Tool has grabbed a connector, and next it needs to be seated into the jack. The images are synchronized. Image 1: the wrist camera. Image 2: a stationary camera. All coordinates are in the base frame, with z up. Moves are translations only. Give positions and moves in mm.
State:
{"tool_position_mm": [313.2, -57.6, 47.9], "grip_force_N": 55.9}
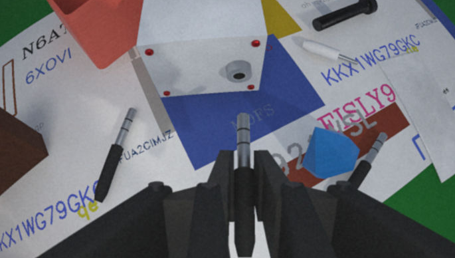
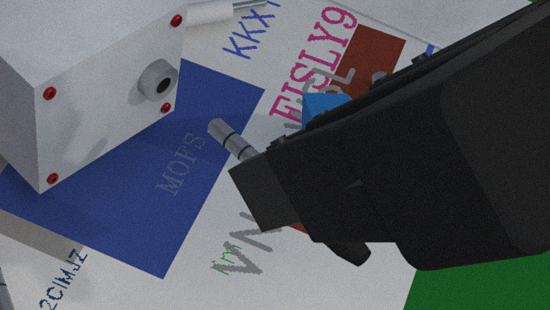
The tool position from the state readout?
[313.2, -57.6, 47.9]
